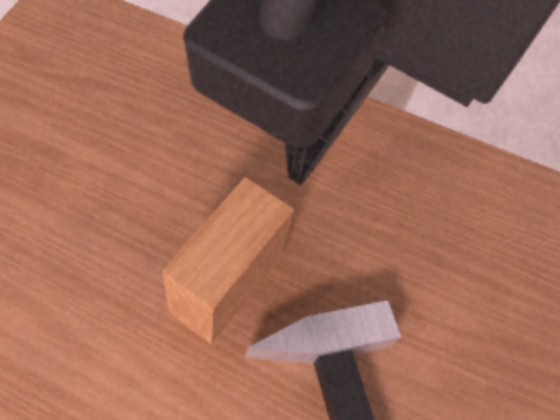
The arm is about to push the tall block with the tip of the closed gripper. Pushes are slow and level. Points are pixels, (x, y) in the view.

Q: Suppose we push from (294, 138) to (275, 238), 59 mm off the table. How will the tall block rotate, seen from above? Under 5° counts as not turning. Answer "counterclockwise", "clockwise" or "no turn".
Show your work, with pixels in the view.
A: In the view, it goes mostly down.
The center of mass is at (227, 264). Projected to the push's height, it's at (229, 243).
The push's line passes right of the center of mass.
Pushing down, right of the center of mass, turns it clockwise.
Answer: clockwise
